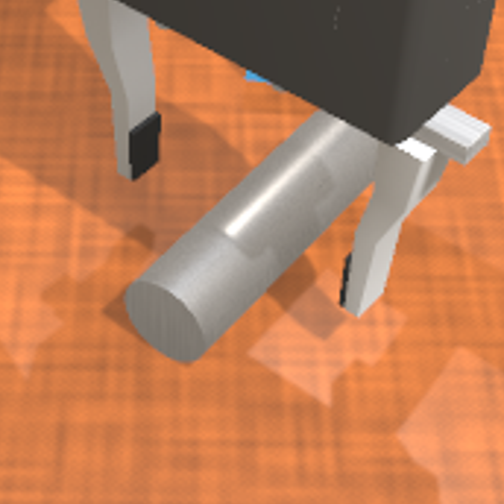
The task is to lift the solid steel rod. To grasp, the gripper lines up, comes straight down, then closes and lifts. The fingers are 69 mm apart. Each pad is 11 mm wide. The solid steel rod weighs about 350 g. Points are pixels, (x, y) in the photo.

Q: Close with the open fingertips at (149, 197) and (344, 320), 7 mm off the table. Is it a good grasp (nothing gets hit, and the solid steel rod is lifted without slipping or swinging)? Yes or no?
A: Yes
